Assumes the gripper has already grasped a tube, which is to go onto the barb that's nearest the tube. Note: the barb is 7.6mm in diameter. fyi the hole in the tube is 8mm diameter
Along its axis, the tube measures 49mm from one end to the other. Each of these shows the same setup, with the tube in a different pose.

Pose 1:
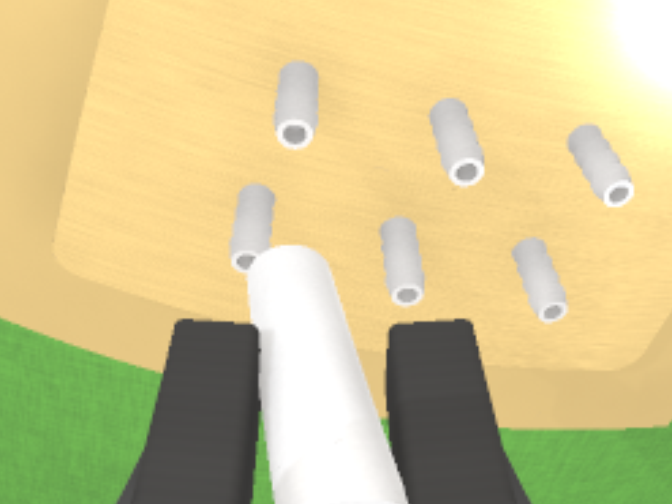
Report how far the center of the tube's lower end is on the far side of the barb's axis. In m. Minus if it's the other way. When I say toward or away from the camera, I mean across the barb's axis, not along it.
0.0103
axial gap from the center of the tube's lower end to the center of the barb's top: 0.0247 m

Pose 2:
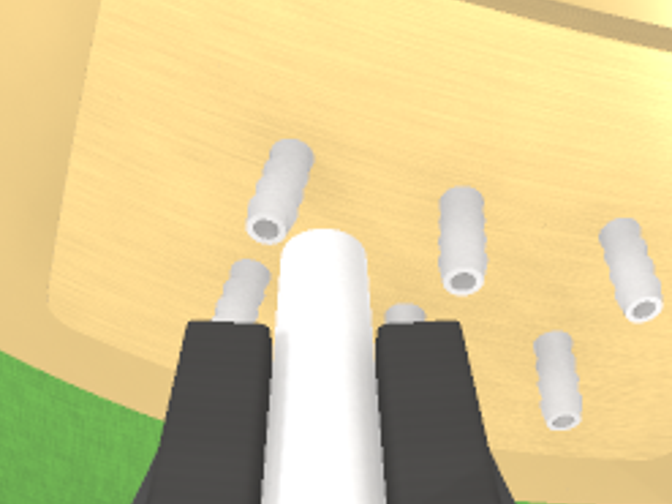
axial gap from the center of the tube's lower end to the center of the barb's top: 0.0046 m

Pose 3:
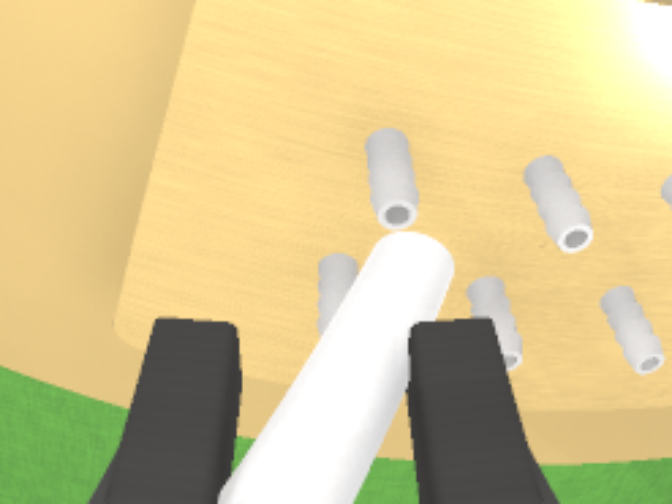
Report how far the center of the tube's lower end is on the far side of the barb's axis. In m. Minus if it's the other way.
0.0006
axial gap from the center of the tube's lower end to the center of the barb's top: 0.0111 m

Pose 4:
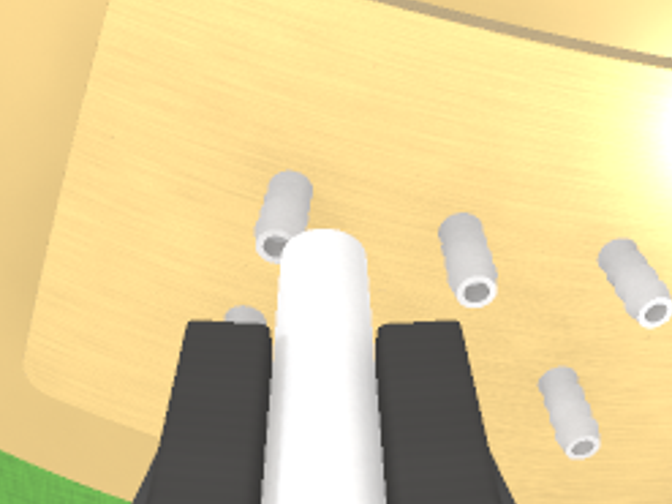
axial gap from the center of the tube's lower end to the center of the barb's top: 0.0029 m
